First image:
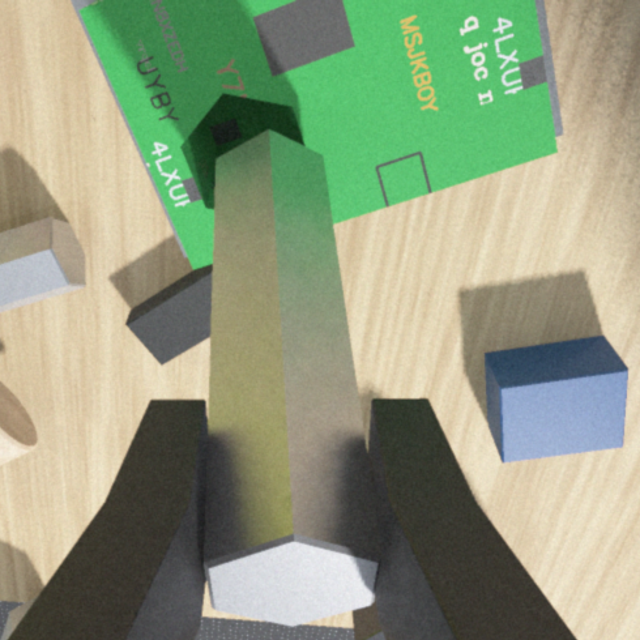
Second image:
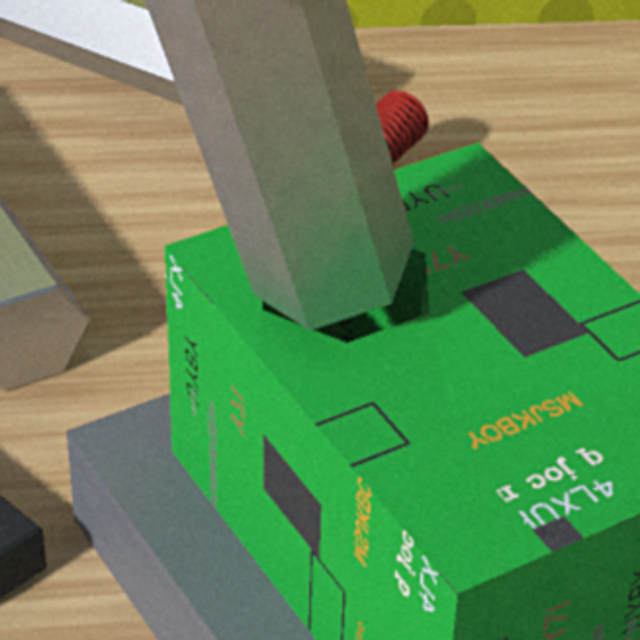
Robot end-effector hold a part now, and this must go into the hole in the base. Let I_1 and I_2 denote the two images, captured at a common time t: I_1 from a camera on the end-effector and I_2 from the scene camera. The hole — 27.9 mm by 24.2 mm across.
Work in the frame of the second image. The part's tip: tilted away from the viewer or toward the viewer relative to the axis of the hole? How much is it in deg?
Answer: 6° away
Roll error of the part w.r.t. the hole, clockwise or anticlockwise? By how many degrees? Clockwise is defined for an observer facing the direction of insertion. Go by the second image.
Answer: 18° clockwise
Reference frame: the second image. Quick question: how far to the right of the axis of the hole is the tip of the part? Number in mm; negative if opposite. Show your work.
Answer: Tip at (334, 271), hole at (345, 281)
Gap along the axis ≈ 6.0 mm
Pushed straight in, it lands at (333, 303)
Its miss has a component of 10.9 px to the left
Scale that way ≈ 6.85 px/mm
Offset = 10.9 / 6.85 = 1.6 mm
So: -1.6
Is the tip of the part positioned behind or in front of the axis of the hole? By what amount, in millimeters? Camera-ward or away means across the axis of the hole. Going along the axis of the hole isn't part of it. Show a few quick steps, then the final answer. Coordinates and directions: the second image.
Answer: The second image: tip at (334, 271), hole at (345, 281)
The first image: tip at (270, 181), hole at (247, 159)
Let g be the gap along the axis, d the offset away from the second image's camera, and s the offset to the right in the second image
s ≈ -1.6 mm
In the second image it looks 1.4 mm out along the axis: 0.78 g + 0.63 d = 1.4
In the first image it looks 5.1 mm across the axis (right is positive): -1.0 d + 0.07 s = 5.1
Solving: g = 6.0 mm, d = -5.2 mm
So: 5.2 mm in front
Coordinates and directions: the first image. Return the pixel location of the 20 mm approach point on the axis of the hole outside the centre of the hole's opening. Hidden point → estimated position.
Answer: (242, 191)
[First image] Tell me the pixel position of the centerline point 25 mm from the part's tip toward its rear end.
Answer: (274, 262)
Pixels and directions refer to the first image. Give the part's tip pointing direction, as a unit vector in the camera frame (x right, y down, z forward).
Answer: [-0.02, -0.73, 0.68]
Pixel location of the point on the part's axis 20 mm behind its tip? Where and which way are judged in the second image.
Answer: (301, 169)
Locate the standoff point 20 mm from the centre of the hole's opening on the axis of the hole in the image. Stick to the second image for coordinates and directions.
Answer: (350, 170)
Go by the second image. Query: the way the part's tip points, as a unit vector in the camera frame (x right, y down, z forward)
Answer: [0.20, 0.62, 0.76]
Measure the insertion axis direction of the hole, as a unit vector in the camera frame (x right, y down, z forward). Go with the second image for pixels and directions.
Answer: [-0.05, 0.71, 0.70]
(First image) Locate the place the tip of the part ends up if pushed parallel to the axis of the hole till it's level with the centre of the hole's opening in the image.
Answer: (270, 172)
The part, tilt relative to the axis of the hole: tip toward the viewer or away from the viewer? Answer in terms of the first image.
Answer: Toward
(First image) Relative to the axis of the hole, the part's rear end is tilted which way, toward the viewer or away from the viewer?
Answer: Away
